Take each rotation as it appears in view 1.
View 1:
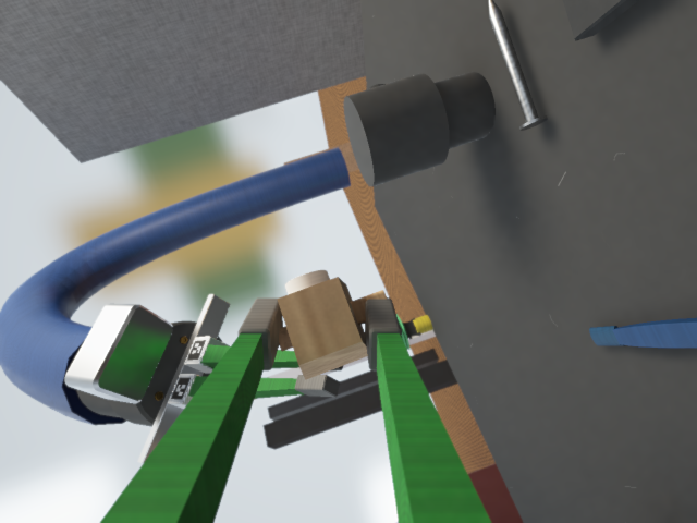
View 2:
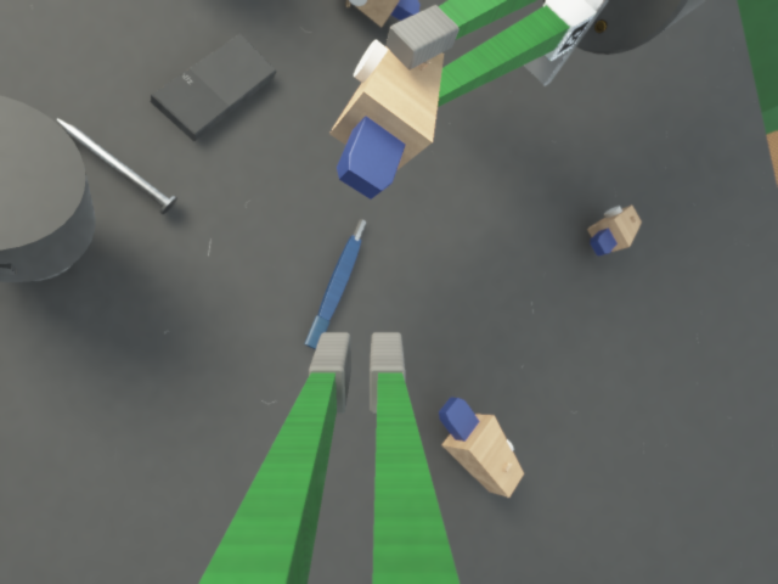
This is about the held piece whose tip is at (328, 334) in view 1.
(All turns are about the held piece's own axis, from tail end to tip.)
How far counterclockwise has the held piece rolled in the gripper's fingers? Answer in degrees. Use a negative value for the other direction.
20.1
